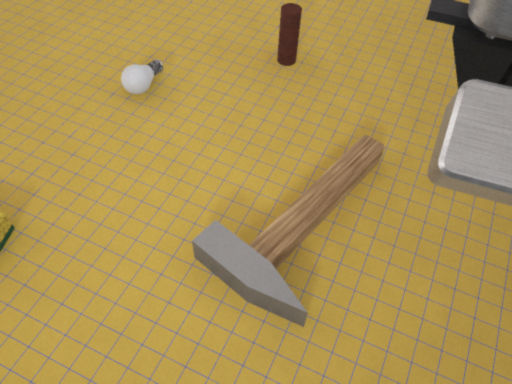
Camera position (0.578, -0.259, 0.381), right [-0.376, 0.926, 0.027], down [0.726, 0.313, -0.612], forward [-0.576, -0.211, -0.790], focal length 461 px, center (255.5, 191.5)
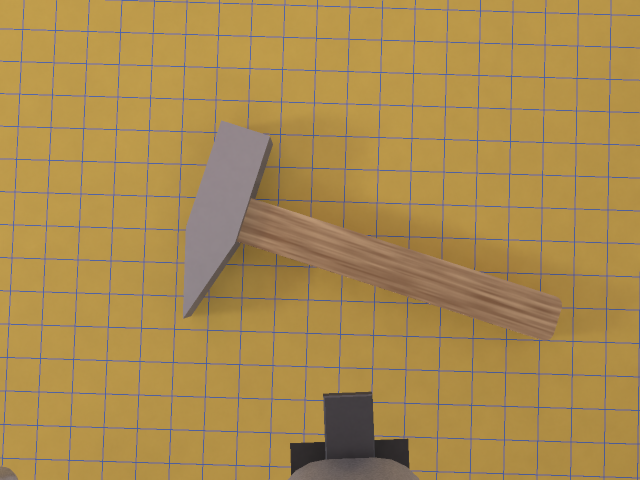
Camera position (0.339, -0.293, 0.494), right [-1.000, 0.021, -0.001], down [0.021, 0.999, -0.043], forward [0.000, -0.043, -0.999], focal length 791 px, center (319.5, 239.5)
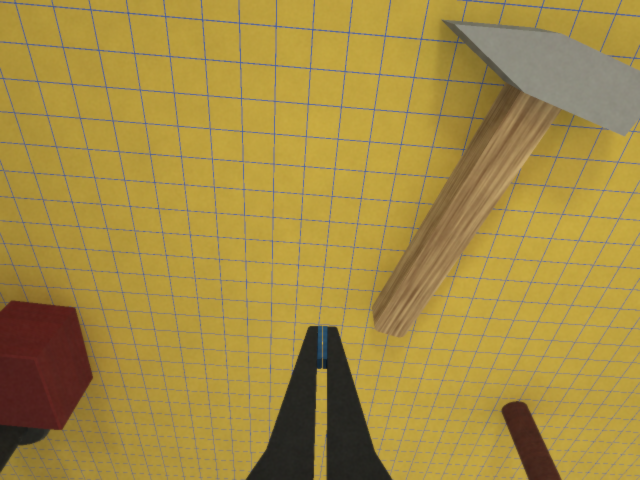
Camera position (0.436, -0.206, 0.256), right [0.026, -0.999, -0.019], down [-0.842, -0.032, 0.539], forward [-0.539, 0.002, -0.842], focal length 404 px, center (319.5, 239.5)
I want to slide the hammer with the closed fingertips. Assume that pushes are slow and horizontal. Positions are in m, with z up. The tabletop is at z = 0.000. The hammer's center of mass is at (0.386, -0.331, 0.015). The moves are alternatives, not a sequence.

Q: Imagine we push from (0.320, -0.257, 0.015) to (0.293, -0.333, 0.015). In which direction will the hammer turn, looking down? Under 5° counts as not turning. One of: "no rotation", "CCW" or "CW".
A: CCW

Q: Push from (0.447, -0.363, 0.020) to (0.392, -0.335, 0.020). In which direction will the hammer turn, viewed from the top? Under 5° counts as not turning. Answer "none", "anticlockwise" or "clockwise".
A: none

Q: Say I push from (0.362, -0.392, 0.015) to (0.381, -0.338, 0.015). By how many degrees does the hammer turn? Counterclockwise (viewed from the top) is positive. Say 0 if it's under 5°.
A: 0
